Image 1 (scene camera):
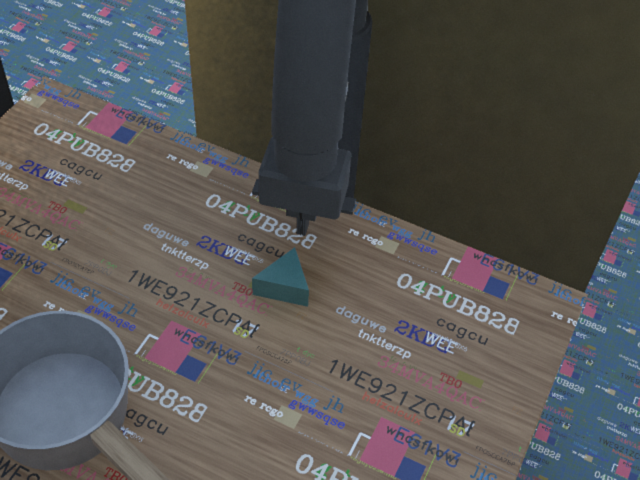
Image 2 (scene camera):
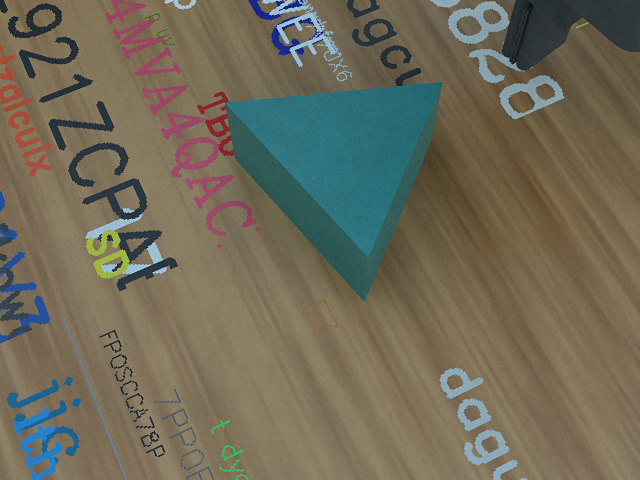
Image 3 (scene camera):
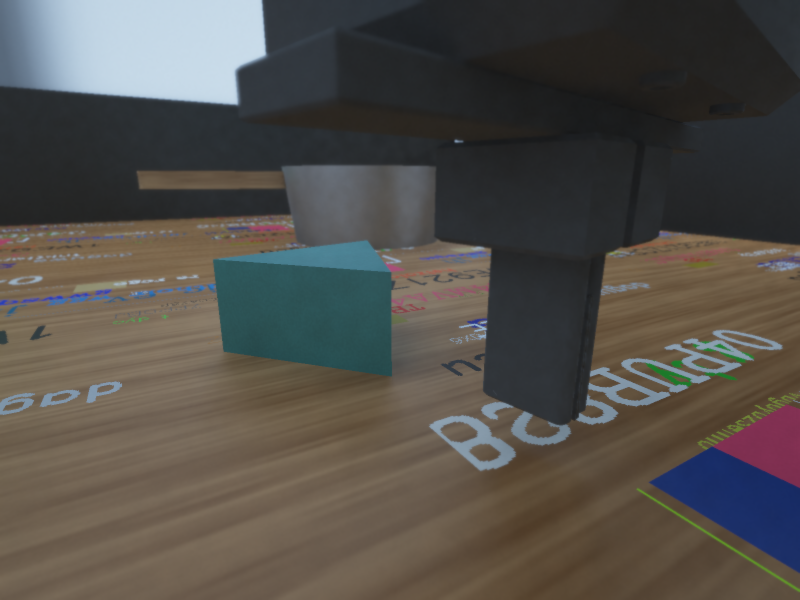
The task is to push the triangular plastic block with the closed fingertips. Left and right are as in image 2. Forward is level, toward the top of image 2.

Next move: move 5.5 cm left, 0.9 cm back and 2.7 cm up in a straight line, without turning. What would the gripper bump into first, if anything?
Nothing
